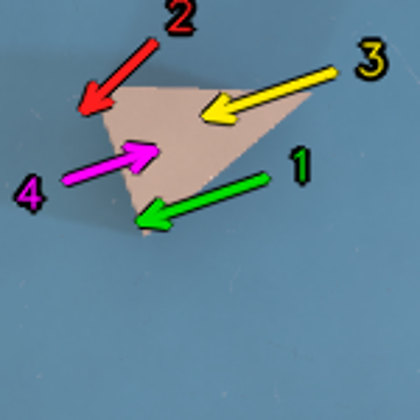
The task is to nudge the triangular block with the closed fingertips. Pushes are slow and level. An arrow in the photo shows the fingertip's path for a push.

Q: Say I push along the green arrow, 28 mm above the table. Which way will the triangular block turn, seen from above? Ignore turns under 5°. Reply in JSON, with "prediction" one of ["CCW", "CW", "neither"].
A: {"prediction": "CW"}
